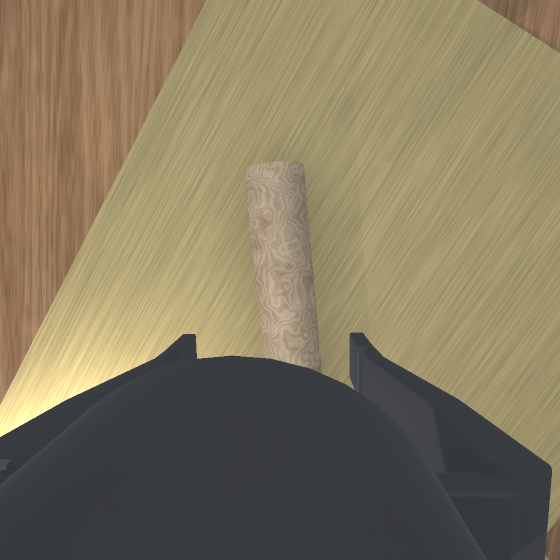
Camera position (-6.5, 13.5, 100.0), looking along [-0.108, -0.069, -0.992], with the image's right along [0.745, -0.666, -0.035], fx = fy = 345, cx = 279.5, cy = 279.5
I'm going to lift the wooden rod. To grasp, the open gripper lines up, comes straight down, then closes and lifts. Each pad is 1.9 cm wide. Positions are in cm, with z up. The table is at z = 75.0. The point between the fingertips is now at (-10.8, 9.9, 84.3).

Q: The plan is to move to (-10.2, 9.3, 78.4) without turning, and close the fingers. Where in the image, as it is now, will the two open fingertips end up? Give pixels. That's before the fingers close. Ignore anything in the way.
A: (235, 325) and (347, 324)

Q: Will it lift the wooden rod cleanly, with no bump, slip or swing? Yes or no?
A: No
